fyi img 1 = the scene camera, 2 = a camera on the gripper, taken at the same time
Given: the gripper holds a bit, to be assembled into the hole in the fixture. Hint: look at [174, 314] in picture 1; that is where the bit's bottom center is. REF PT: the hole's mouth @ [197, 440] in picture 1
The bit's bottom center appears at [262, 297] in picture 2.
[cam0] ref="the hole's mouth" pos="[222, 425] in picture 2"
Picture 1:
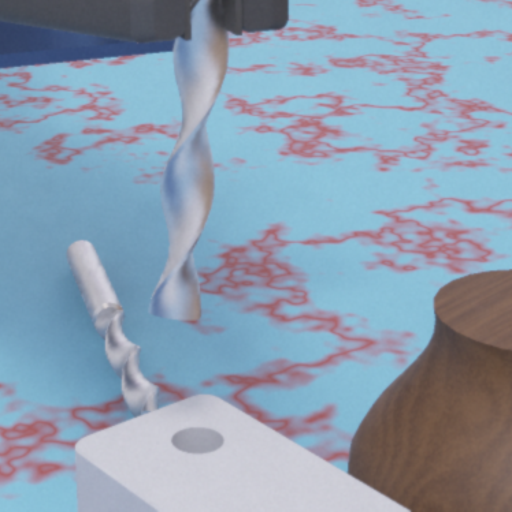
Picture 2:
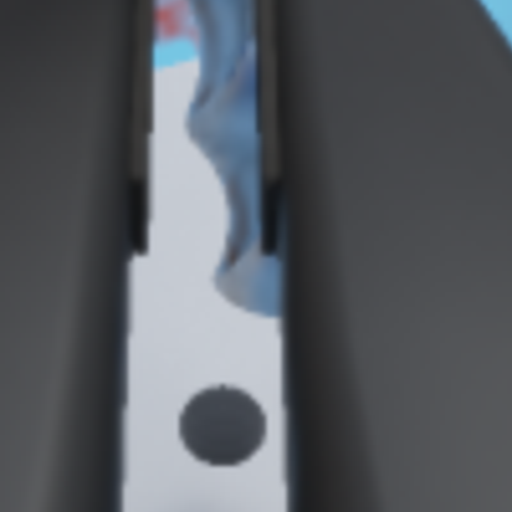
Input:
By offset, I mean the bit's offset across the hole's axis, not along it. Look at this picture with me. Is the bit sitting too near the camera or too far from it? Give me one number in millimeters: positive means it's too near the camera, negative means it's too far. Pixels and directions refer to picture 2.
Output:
+1 mm
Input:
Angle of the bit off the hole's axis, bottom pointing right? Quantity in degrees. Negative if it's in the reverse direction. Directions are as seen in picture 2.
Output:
6
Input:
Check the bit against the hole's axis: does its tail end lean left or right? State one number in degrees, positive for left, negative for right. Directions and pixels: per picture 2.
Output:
6
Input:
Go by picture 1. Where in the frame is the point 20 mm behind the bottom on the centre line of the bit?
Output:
[187, 191]
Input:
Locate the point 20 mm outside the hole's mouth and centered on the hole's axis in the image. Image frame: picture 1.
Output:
[196, 326]
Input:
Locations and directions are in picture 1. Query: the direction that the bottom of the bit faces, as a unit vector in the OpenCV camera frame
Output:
[-0.09, 0.95, 0.31]
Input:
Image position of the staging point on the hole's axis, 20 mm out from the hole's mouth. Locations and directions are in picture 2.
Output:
[224, 301]
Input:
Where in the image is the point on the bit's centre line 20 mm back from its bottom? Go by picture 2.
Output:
[240, 150]
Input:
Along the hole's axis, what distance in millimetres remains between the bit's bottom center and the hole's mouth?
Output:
22 mm
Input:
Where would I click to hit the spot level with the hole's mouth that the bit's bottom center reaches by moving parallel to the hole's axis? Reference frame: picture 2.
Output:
[257, 434]
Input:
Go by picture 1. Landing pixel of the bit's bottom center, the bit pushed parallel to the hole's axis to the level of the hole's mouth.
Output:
[175, 441]
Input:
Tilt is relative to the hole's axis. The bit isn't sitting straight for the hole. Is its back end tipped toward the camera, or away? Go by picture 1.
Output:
Away
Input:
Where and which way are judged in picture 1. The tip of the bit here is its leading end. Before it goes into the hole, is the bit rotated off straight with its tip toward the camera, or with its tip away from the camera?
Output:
It's rotated with its tip toward the camera.
